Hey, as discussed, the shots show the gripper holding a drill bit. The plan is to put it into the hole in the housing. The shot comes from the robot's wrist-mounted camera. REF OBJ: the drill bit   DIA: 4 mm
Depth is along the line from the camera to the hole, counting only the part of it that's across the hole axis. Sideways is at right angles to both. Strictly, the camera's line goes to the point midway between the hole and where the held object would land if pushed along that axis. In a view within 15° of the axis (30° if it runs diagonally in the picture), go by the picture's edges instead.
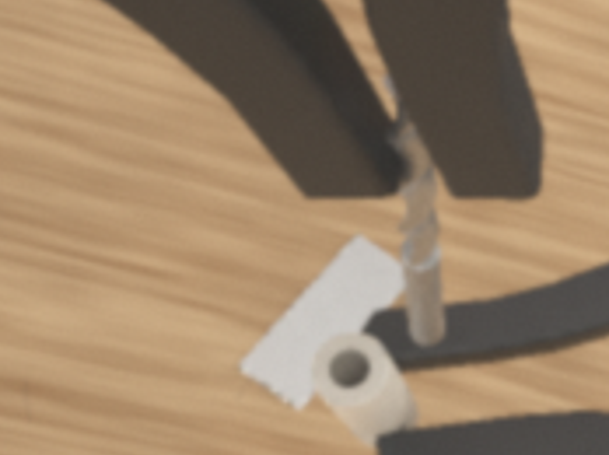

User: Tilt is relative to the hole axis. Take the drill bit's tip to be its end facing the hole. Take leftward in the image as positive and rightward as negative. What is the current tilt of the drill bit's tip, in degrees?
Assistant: 5°
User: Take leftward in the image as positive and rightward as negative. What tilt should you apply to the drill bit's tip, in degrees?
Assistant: -5°
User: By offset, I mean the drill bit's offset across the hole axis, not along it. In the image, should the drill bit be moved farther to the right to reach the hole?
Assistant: No
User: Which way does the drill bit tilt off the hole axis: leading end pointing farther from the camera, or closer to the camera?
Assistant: farther
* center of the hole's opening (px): (349, 368)
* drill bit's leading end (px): (427, 330)
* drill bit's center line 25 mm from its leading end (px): (421, 260)
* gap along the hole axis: 0.3 mm
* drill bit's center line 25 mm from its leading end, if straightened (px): (391, 255)
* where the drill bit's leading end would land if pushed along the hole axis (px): (427, 331)
